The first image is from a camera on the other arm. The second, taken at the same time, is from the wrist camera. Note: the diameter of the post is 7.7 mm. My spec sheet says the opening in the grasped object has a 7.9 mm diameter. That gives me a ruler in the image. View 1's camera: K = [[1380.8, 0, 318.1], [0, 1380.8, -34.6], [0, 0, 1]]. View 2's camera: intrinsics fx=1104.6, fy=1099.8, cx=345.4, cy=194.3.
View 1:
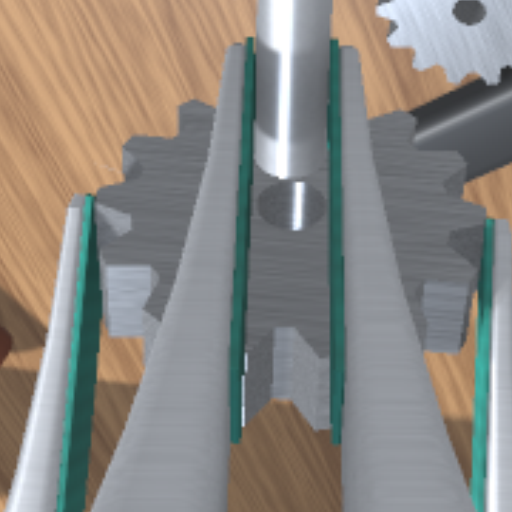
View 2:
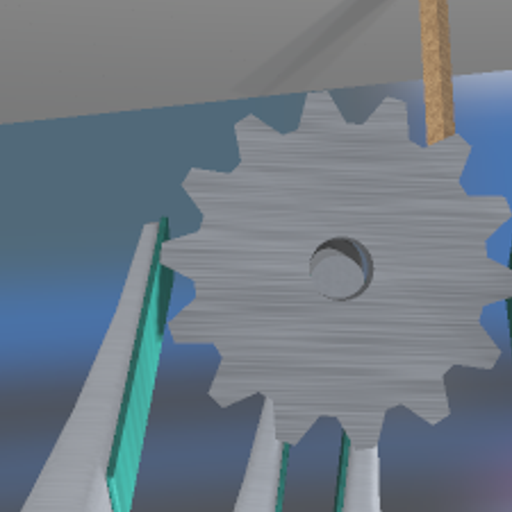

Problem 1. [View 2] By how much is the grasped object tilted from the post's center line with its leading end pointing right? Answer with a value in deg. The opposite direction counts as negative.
-1

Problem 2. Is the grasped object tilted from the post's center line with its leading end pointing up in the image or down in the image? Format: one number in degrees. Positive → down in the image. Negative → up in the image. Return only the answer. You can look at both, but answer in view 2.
2

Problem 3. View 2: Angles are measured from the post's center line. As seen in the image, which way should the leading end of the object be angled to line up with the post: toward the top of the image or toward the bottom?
top

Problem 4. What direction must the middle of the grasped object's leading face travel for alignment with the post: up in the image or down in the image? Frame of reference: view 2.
down

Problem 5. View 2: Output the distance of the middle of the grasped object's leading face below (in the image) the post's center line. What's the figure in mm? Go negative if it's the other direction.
-2.3
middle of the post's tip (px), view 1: (289, 155)
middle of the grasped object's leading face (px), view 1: (291, 204)
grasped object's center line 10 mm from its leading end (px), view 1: (288, 267)
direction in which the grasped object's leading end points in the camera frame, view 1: [0.05, -0.83, -0.55]
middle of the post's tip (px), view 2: (337, 282)
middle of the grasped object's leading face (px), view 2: (338, 268)
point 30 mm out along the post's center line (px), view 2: (344, 294)
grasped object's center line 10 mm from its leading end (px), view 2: (341, 268)
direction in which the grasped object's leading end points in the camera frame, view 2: [-0.05, 0.06, 1.00]
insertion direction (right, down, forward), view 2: [-0.03, 0.03, 1.00]
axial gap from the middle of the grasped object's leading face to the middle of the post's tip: 9.1 mm
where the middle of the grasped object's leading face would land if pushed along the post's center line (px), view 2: (336, 266)
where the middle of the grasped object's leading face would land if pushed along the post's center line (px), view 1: (293, 142)

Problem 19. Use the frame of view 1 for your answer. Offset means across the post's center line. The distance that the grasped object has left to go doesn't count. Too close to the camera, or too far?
Too far.

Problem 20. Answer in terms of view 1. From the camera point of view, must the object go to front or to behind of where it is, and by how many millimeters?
To front, 2.2 mm
